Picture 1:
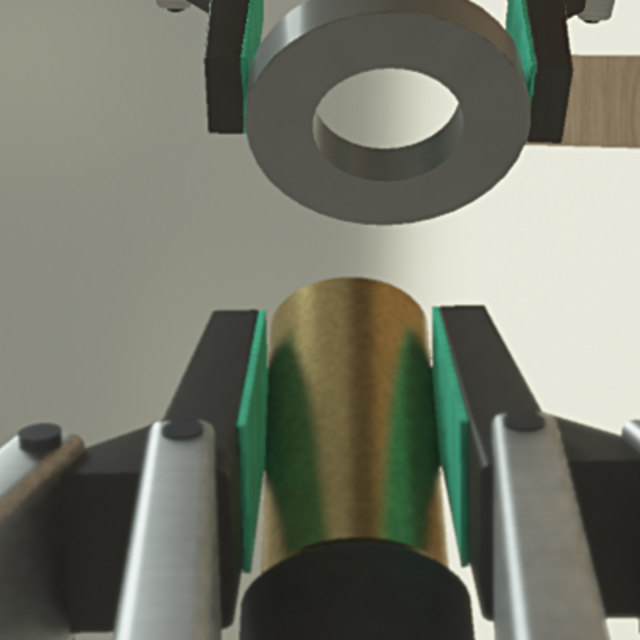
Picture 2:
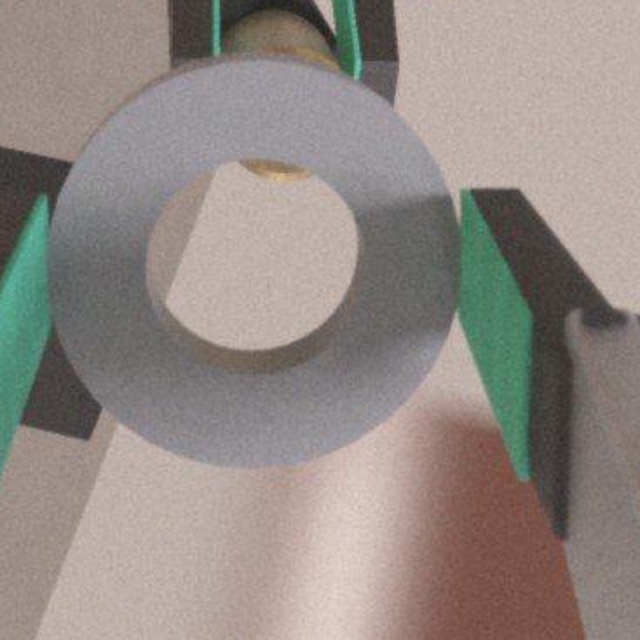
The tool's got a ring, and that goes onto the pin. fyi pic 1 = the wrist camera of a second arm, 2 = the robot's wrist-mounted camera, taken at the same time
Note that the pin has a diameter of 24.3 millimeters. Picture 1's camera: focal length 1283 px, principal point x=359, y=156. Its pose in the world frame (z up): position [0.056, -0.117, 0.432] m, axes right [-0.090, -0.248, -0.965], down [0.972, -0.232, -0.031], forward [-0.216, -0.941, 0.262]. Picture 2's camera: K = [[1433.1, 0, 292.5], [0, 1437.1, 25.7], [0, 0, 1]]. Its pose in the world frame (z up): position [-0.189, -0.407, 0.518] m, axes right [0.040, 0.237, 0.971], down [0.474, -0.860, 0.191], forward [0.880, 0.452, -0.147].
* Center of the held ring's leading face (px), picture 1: x=388, y=127
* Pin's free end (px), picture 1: x=348, y=323
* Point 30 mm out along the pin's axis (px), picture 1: x=345, y=193
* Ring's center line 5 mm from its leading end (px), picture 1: x=387, y=110
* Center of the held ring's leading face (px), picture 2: x=253, y=248
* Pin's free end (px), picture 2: x=288, y=117
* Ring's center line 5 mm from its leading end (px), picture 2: x=254, y=258
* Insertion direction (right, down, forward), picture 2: [-0.07, -0.16, 0.98]
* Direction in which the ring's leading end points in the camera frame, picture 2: [-0.06, -0.11, 0.99]
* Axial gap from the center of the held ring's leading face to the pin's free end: 55.2 mm
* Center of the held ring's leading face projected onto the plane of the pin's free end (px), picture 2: x=239, y=150
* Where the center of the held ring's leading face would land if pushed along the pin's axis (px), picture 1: x=402, y=347

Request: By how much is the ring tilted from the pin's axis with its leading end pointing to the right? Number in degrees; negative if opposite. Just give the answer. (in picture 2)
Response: 0

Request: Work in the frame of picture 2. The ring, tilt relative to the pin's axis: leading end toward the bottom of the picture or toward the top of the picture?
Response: Down

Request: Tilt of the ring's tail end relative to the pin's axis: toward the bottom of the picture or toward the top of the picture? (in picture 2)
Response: Up

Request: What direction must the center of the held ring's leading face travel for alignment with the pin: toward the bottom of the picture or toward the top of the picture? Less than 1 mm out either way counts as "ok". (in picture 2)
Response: Up

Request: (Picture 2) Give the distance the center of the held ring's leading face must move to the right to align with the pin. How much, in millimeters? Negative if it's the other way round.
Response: 8.6
